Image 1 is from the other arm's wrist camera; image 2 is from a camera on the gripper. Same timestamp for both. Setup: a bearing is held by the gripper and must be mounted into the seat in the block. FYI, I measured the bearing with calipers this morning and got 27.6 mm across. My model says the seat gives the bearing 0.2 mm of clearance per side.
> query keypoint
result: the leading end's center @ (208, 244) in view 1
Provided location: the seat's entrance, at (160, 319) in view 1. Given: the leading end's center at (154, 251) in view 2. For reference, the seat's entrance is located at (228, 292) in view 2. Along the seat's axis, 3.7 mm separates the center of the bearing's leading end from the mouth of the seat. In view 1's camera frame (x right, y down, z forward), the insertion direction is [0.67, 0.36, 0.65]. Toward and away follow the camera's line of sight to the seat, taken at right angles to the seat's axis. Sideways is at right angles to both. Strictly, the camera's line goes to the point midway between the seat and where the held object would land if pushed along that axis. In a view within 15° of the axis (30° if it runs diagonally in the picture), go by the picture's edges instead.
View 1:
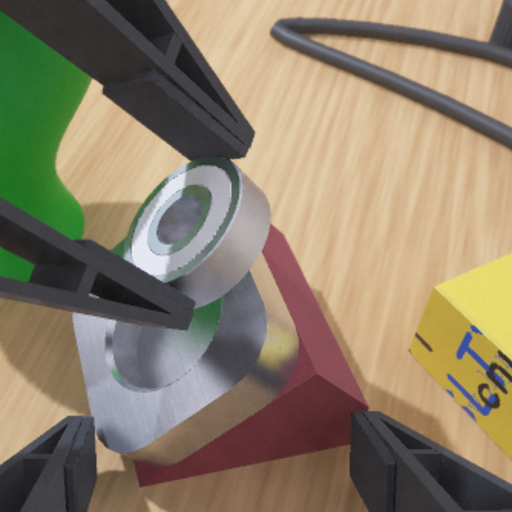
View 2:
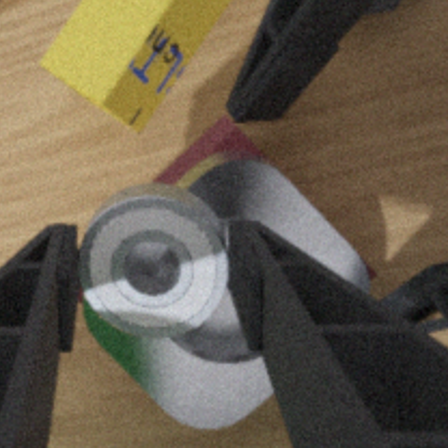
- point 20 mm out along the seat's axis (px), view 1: (87, 277)
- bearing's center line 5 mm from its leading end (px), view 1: (191, 230)
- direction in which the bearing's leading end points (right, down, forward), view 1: [0.67, 0.44, 0.60]
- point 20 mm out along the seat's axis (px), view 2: (243, 334)
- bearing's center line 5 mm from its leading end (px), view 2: (153, 261)
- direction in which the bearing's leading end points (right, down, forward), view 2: [0.16, -0.23, 0.96]
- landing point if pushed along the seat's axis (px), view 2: (153, 246)
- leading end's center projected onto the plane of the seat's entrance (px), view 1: (220, 253)
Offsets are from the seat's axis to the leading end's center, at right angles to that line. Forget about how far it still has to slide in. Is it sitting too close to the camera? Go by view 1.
Yes
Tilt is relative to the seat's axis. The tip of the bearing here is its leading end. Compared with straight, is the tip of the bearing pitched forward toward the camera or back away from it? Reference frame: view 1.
The tip is pitched forward toward the camera.
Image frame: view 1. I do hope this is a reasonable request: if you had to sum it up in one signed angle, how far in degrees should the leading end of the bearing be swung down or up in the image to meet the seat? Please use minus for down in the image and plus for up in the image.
+3.4°
